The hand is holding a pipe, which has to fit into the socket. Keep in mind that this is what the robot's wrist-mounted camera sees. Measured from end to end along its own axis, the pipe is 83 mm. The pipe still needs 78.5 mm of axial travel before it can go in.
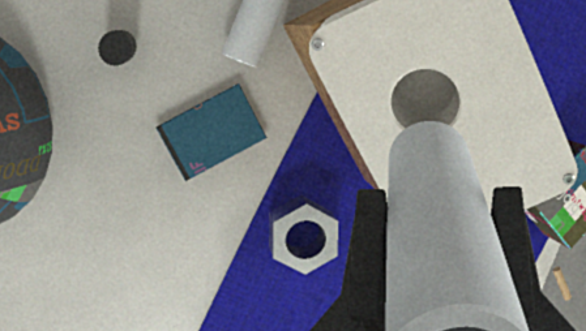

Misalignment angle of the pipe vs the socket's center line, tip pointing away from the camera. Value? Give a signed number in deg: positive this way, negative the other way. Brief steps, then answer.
If it were straight, the pipe would be seen about 23° from end-on
It's seen about 22° from end-on
Its tail end leans 23 - 22 = 1° toward the camera, so its tip points away from the camera
Answer: +1

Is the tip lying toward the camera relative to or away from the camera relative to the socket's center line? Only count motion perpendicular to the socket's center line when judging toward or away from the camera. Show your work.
Tip at (429, 159), socket at (425, 102)
Gap along the axis ≈ 78.5 mm
Pushed straight in, it lands at (424, 81)
Its miss has a component of 21.8 px toward the camera
Scale that way ≈ 2.41 px/mm
Offset = 21.8 / 2.41 = 9.0 mm
Answer: Toward

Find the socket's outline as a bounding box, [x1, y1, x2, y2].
[390, 69, 460, 135]

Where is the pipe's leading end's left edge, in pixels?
(388, 162)

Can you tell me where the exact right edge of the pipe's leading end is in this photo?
(469, 156)

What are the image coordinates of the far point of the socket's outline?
(427, 135)

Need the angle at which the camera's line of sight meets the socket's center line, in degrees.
18 deg

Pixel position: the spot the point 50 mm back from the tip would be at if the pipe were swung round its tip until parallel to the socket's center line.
(434, 260)
